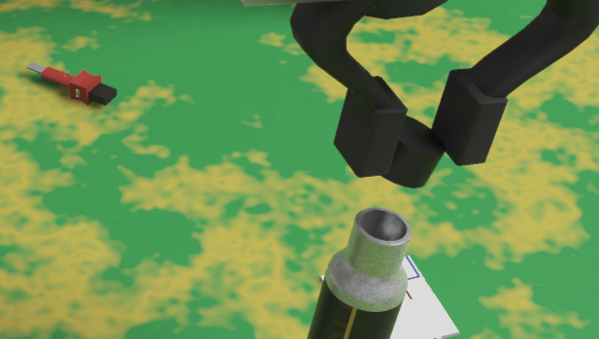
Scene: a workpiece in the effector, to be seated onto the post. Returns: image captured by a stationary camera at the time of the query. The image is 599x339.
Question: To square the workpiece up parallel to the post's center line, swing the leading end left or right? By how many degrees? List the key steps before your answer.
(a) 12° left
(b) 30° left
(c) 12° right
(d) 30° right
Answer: Leading end at x=392, y=166
10 mm back along its center line: x=409, y=138
If it were straight, that would be at x=401, y=138
The difference has a component of 7.4 px right
At about 3.57 px/mm, that's 7.4 / 3.57 = 2.1 mm
Its back end leans asin(2.1 / 10) = 12° that way, so its leading end points left
Answer: c

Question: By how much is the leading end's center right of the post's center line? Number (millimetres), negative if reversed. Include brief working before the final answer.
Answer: Leading end at x=392, y=166, post at x=383, y=225
Gap along the axis ≈ 23.2 mm
Pushed straight on, it lands at x=373, y=227
Its miss has a component of 8.4 px left
Scale that way ≈ 3.35 px/mm
Offset = 8.4 / 3.35 = 2.5 mm
Answer: -2.5

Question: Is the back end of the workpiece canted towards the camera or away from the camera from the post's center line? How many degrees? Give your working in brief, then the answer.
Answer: Leading end at x=392, y=166
10 mm back along its center line: x=409, y=138
If it were straight, that would be at x=401, y=138
The difference has a component of 3.5 px away from the camera
At about 1.93 px/mm, that's 3.5 / 1.93 = 1.8 mm
Its back end leans asin(1.8 / 10) = 10° that way, so its leading end points towards the camera
Answer: 10° away

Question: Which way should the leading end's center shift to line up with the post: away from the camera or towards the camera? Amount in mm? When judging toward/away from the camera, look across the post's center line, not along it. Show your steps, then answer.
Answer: Leading end at x=392, y=166, post at x=383, y=225
Gap along the axis ≈ 23.2 mm
Pushed straight on, it lands at x=373, y=227
Its miss has a component of 5.0 px towards the camera
Scale that way ≈ 2.02 px/mm
Offset = 5.0 / 2.02 = 2.5 mm
Answer: 2.5 mm away

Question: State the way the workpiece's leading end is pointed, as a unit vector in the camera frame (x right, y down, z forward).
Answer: [-0.38, 0.79, 0.48]

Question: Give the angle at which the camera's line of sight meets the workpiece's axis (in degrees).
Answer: 67

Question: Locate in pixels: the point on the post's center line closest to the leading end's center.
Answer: x=402, y=164
